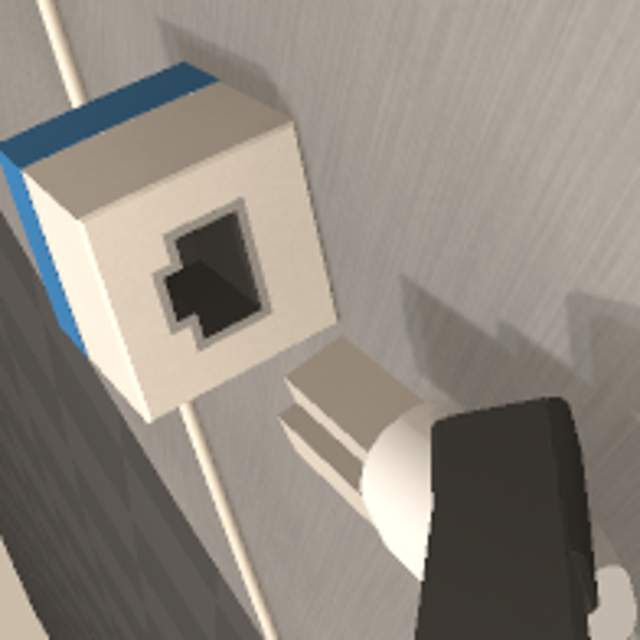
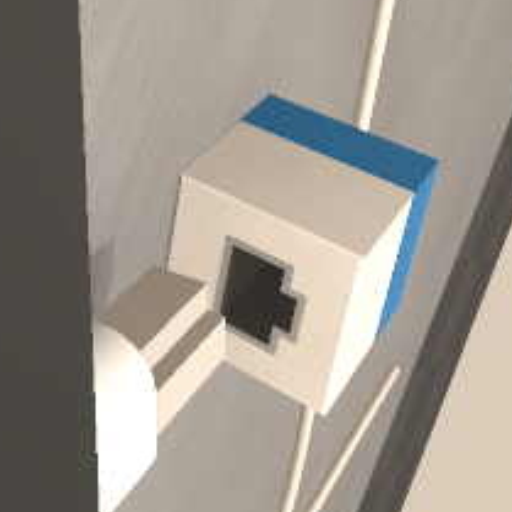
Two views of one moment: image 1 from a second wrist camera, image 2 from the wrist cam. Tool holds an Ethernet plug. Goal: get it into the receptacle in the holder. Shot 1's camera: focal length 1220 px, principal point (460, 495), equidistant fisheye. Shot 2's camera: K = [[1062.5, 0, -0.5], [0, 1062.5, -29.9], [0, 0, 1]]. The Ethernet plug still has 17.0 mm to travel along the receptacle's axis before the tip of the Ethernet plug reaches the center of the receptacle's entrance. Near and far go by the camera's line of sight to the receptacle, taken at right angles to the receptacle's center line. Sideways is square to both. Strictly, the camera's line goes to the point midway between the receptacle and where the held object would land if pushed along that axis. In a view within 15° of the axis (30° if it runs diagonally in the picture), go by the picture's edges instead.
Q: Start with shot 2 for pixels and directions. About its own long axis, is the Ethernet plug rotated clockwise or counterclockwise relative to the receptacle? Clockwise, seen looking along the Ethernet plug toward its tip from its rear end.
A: counterclockwise

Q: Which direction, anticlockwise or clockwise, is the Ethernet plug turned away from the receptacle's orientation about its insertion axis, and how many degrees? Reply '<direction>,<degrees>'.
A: anticlockwise,10

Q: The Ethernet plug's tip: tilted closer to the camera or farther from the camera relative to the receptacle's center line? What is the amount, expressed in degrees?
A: farther, 2°

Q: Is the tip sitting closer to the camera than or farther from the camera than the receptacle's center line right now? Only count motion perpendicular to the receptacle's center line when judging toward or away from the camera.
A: closer

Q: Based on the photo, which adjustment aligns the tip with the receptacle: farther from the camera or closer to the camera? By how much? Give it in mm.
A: farther, 5.9 mm
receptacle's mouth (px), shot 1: (219, 275)
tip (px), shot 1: (332, 397)
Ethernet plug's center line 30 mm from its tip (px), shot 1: (535, 576)
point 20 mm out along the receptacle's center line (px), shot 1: (321, 357)
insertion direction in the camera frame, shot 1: [-0.59, -0.49, 0.64]
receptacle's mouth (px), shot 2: (250, 295)
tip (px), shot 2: (181, 318)
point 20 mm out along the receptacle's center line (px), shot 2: (170, 387)
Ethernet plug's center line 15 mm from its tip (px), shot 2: (108, 394)
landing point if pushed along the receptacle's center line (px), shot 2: (249, 245)
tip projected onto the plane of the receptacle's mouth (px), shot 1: (247, 326)

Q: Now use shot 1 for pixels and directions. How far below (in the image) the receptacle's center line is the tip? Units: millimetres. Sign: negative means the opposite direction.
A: 2.2

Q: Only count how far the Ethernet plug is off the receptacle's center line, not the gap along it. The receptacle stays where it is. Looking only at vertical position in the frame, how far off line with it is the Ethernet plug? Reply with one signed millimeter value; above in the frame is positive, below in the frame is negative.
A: -2.2 mm
